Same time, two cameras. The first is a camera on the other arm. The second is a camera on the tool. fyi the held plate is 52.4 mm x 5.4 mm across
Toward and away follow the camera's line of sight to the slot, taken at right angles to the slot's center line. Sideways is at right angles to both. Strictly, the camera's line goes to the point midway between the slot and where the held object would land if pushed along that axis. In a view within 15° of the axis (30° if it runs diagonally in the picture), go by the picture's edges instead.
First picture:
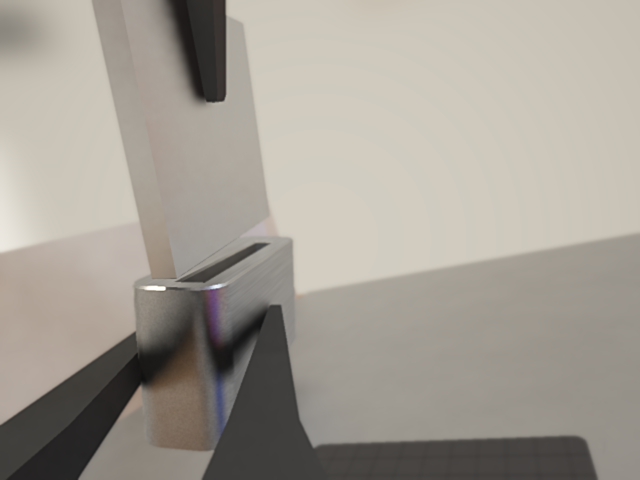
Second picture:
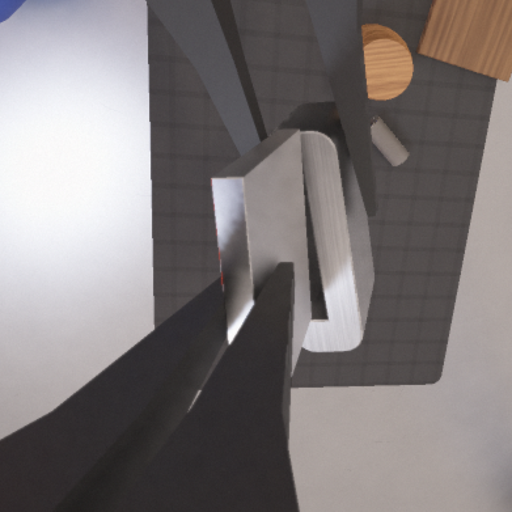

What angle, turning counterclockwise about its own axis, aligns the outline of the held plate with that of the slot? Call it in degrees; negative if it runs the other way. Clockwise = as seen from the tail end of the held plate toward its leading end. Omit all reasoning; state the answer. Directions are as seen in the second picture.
4

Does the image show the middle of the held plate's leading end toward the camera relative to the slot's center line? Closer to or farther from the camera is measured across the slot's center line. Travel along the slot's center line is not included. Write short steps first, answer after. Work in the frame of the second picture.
The second picture: leading end at (296, 227), slot at (303, 241)
The first picture: leading end at (224, 240), slot at (235, 256)
Let g be the gap along the axis, d the offset away from the second picture's camera, and s the offset to the right in the second picture
s ≈ -3.6 mm
In the second picture it looks -2.4 mm out along the axis: 0.5 g + 0.87 d + 0.02 s = -2.4
In the first picture it looks 4.0 mm out along the axis: 0.98 g + 0.11 d + 0.15 s = 4.0
Solving: g = 5.3 mm, d = -5.7 mm
Answer: yes

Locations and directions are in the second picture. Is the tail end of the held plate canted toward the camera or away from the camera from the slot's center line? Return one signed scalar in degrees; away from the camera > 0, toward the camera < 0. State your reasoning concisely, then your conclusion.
If it were straight, the held plate would be seen about 29° from end-on
It's seen about 21° from end-on
Its tail end leans 29 - 21 = 8° toward the camera, so its leading end points away from the camera
Answer: -8

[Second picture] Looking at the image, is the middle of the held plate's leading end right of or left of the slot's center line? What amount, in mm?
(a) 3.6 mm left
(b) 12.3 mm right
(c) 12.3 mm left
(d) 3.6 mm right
a
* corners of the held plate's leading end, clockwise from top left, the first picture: (152, 279), (253, 217), (270, 216), (177, 279)
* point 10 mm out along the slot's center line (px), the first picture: (233, 218)
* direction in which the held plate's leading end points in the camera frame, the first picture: [0.11, 0.96, 0.26]
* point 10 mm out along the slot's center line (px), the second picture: (295, 258)
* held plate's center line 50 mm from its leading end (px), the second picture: (246, 314)
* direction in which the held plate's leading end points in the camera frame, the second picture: [0.03, -0.27, 0.96]
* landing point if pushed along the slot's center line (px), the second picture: (300, 218)
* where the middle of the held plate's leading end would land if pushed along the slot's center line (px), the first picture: (225, 262)
